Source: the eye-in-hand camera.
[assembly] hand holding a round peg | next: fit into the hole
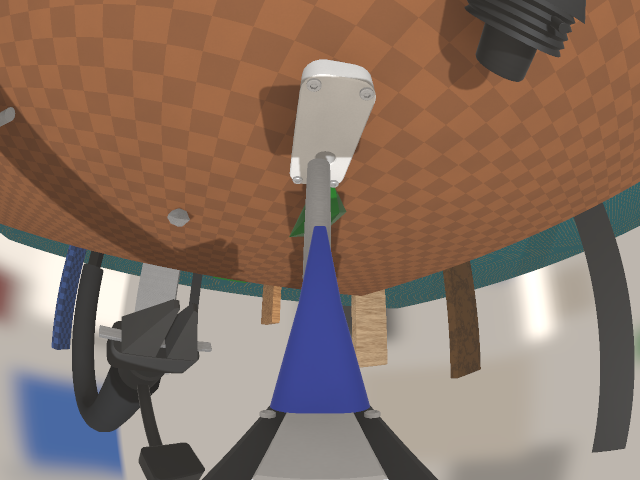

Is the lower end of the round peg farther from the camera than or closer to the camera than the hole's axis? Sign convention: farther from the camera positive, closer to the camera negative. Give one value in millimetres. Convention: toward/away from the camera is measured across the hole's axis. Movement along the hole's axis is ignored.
-13.2
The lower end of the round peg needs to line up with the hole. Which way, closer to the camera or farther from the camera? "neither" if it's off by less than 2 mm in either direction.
farther
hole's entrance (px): (325, 158)
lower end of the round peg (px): (318, 165)
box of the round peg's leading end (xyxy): [307, 158, 330, 172]
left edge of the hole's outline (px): (315, 158)
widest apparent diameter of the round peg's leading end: 23 px
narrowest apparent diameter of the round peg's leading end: 14 px
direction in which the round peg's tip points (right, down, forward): [0.01, -0.92, 0.39]
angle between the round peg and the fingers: 1°
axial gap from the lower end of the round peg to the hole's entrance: 16.3 mm
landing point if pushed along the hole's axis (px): (319, 142)
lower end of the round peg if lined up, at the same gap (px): (325, 181)
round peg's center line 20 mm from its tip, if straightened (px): (318, 200)
